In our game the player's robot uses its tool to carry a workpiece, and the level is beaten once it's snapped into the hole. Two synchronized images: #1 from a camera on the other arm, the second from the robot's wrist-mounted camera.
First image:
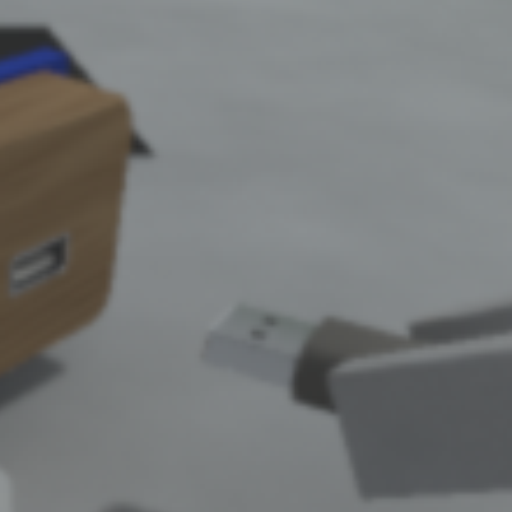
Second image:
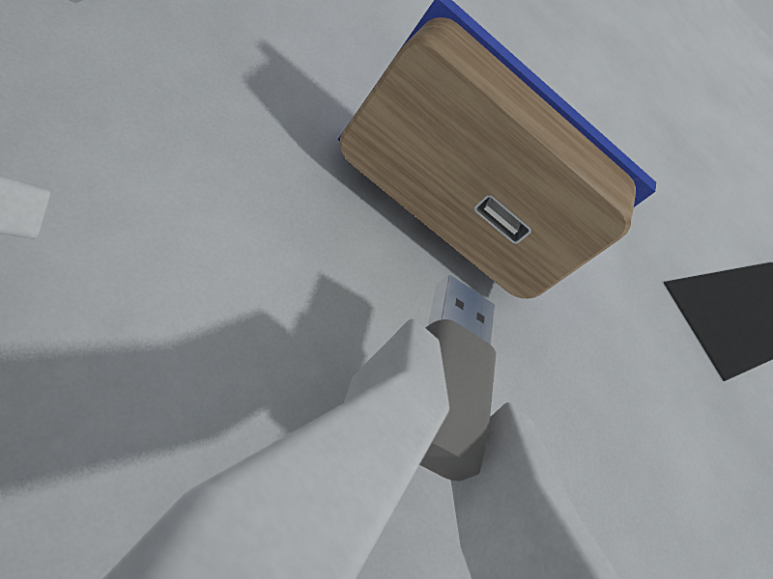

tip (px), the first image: [218, 331]
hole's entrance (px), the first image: [38, 264]
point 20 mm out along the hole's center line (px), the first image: [154, 310]
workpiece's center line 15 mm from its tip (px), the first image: [331, 364]
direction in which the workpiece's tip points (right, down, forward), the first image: [-0.87, -0.30, 0.38]
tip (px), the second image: [465, 294]
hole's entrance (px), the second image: [502, 219]
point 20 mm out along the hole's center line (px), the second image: [481, 270]
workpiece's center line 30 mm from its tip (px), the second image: [445, 427]
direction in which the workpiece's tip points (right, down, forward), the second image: [0.19, -0.73, 0.65]
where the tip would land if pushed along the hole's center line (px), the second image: [501, 211]
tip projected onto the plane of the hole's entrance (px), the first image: [32, 257]
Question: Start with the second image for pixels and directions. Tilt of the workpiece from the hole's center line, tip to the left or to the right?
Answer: left
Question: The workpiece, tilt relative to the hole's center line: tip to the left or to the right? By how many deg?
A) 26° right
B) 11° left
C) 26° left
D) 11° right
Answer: B
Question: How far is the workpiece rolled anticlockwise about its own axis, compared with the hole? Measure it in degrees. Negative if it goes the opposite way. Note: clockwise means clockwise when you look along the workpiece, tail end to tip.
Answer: -4
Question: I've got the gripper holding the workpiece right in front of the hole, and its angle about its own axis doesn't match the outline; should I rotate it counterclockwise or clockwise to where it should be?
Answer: Rotate it 4° counterclockwise.
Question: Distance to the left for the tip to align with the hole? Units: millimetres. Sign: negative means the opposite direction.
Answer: -1.0
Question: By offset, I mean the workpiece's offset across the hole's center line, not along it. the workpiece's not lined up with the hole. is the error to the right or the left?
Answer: to the left
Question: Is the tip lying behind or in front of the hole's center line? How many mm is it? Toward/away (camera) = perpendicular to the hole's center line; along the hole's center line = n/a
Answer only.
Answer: in front, 2.1 mm
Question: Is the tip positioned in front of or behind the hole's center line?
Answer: in front
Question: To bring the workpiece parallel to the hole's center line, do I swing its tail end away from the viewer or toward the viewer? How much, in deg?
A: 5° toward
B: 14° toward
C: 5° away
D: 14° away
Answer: A
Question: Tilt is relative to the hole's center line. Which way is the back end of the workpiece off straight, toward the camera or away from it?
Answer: Away from the camera, by 5°.
